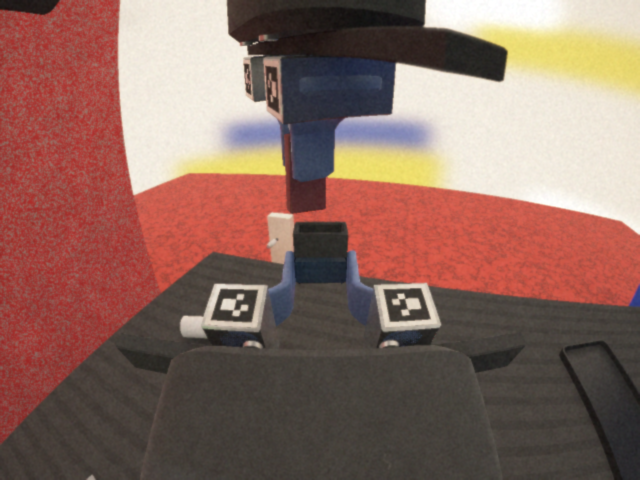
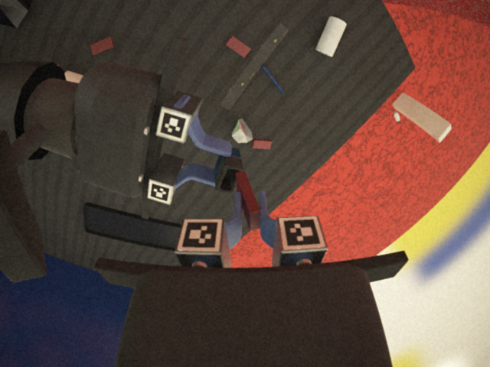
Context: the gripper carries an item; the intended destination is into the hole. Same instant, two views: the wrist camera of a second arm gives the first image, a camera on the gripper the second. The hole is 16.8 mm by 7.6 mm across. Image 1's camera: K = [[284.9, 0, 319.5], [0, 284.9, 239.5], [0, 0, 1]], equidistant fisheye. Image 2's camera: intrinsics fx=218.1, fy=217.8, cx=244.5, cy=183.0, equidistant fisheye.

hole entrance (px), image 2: (229, 180)
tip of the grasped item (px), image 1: (306, 210)
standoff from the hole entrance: 5.4 mm
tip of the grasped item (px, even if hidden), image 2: (240, 181)
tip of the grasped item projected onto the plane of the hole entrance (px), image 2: (239, 175)
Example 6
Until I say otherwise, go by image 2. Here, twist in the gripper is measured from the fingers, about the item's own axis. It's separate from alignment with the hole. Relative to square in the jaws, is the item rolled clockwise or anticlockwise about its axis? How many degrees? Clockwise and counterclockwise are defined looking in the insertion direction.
1° clockwise
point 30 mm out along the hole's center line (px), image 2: (235, 219)
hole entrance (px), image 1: (320, 227)
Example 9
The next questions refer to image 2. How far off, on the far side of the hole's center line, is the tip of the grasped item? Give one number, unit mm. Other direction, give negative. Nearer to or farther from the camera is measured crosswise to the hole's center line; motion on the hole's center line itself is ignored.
-2.7
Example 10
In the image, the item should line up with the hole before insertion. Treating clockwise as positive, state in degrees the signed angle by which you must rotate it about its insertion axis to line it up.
+23°
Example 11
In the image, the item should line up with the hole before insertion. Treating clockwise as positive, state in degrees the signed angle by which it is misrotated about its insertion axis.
-23°
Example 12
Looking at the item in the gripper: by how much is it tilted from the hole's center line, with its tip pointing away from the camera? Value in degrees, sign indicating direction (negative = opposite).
-3
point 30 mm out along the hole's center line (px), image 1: (320, 149)
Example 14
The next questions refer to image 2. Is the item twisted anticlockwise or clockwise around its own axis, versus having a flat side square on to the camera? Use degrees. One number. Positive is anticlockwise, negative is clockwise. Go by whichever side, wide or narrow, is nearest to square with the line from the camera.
-12
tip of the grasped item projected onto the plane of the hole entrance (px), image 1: (306, 222)
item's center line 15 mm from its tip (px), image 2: (247, 200)
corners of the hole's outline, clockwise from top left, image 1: (299, 223), (341, 223), (343, 231), (298, 231)
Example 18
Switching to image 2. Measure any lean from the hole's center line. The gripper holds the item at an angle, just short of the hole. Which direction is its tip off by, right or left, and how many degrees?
Left, 5 degrees
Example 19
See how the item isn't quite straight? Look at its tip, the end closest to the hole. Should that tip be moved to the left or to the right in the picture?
Right
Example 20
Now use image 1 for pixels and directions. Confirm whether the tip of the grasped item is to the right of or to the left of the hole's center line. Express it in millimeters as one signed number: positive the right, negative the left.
-5.3
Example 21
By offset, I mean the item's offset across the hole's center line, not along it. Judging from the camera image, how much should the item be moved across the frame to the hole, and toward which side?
5.3 mm toward the right
